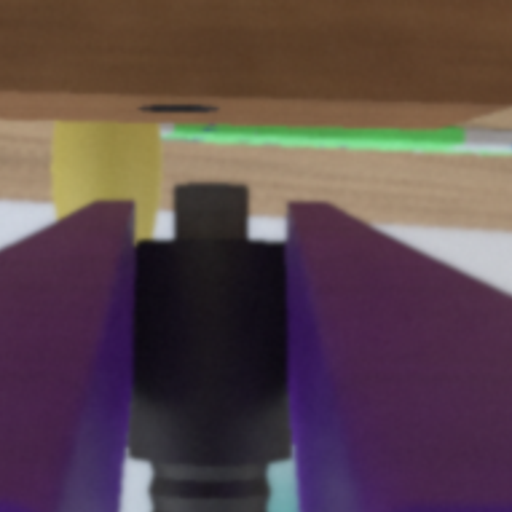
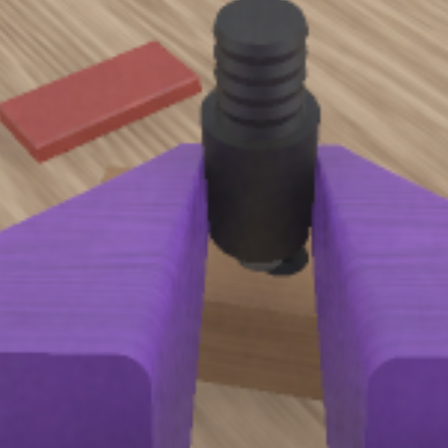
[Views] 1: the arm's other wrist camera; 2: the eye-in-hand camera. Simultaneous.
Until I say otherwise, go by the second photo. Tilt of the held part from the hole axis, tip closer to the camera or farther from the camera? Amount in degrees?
0°
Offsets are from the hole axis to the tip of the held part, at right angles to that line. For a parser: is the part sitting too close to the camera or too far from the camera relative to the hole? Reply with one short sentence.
It is too close to the camera.
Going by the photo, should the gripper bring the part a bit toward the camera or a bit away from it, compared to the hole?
A bit away from the camera, 7 mm.
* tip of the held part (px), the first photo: (211, 184)
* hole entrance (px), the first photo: (178, 108)
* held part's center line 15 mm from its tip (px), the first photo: (210, 347)
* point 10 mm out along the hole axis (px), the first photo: (177, 210)
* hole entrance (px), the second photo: (281, 256)
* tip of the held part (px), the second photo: (259, 253)
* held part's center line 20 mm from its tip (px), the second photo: (260, 141)
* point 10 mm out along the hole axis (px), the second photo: (282, 206)
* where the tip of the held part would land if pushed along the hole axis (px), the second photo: (259, 293)
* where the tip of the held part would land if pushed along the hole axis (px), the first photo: (211, 100)
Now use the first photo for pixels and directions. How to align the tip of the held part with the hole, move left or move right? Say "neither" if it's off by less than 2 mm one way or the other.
left
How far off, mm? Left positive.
-3 mm
